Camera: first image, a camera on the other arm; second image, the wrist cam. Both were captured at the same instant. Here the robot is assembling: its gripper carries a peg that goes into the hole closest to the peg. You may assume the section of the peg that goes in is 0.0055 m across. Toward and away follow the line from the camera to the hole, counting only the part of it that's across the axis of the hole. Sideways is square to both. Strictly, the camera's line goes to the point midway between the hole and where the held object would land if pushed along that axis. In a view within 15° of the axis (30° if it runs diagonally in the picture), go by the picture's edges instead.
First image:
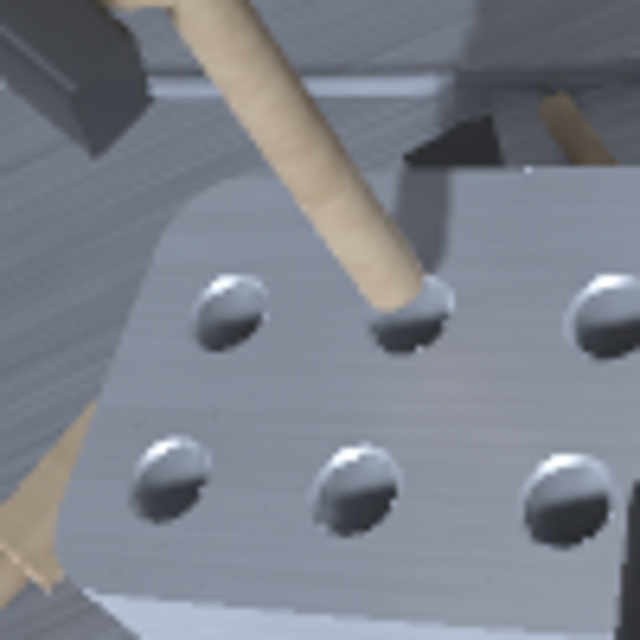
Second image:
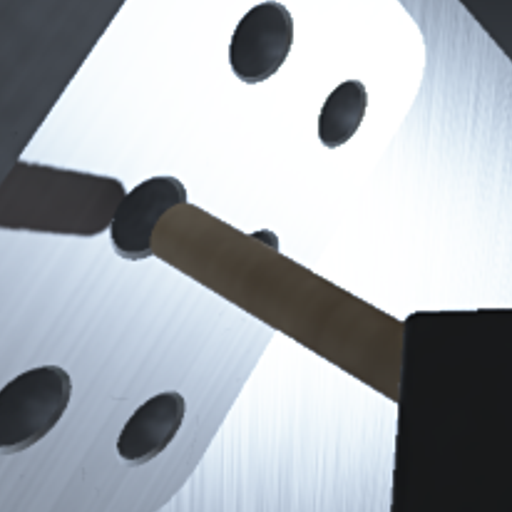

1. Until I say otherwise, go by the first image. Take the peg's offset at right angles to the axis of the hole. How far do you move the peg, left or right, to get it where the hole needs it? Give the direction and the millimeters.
1 mm left
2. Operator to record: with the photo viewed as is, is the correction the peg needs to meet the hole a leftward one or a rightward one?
Leftward
